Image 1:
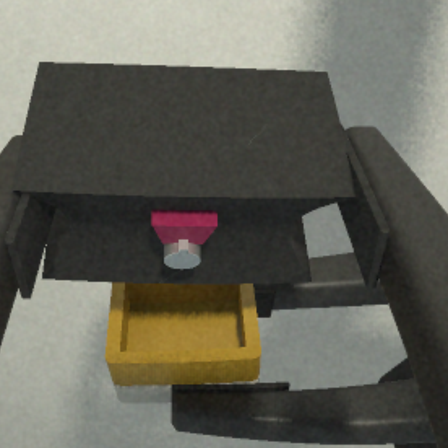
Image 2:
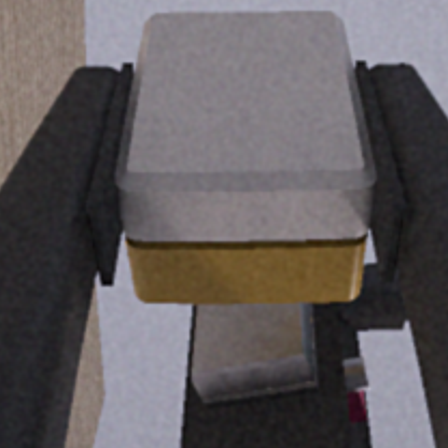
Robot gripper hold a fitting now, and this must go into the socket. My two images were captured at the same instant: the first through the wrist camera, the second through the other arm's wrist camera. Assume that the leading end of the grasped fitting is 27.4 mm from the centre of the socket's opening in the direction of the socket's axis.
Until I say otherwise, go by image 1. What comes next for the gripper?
Tilt the fitting's tail end 5° left and 16° away from the camera, pivoting on its tip. Then slide it straight in.
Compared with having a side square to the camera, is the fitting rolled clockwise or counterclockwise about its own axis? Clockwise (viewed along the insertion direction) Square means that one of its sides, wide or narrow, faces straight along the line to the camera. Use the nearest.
Counterclockwise
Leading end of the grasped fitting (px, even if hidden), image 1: [175, 245]
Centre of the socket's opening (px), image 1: [182, 313]
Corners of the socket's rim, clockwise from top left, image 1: [125, 281], [239, 277], [246, 347], [119, 351]
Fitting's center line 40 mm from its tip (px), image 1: [184, 141]
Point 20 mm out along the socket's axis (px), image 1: [177, 265]
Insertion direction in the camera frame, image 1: [0.03, 0.85, 0.53]
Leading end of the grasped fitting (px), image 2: [247, 305]
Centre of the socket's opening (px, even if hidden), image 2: [245, 202]
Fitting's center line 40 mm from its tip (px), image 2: [297, 421]
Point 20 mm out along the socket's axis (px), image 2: [246, 281]
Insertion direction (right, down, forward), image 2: [0.01, -0.84, -0.55]
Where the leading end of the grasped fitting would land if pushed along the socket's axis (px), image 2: [245, 202]
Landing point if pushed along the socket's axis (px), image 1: [182, 313]
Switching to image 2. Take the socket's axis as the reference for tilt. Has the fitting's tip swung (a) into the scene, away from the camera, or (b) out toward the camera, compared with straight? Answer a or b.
a
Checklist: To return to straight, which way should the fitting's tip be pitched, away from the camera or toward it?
The tip should be pitched 6° toward the camera.
